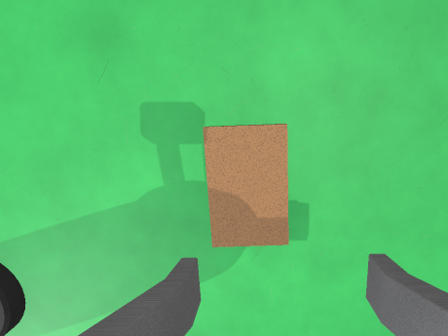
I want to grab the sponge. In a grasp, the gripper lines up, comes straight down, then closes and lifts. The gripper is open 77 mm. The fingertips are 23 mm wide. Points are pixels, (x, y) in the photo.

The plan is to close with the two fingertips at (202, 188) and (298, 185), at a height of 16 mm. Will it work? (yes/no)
yes
